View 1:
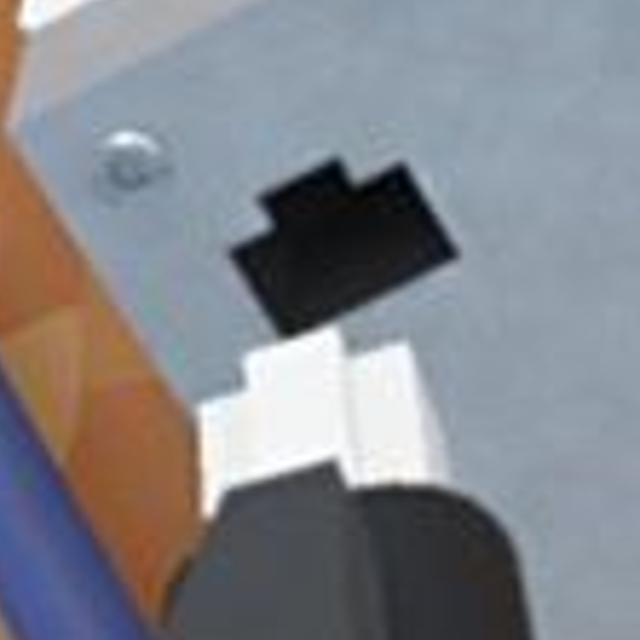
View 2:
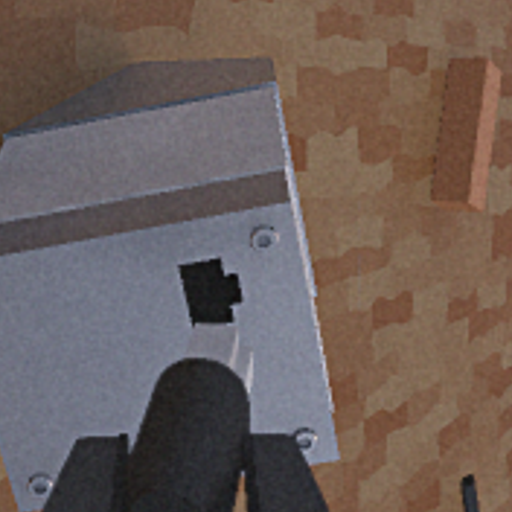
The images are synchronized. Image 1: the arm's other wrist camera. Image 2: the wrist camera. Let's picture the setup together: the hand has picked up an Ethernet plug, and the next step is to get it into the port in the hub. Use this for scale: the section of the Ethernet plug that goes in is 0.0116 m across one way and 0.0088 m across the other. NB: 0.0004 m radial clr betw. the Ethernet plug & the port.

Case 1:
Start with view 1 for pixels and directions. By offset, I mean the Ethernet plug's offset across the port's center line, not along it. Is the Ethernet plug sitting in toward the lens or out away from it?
in
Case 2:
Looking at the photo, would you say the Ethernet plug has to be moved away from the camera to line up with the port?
Yes
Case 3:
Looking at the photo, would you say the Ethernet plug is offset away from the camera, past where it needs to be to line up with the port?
No
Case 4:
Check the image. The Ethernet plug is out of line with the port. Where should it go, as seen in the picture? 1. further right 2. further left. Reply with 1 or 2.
1
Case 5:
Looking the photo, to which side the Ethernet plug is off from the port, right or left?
Left
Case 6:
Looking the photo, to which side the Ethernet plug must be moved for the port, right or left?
Right
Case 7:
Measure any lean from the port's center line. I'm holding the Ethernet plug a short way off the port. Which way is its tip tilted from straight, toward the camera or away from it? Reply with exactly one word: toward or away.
toward
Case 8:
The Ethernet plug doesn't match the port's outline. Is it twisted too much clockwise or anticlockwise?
clockwise
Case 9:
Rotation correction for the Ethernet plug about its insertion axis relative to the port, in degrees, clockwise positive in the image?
-11
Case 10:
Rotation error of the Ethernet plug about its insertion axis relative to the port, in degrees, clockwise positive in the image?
+11
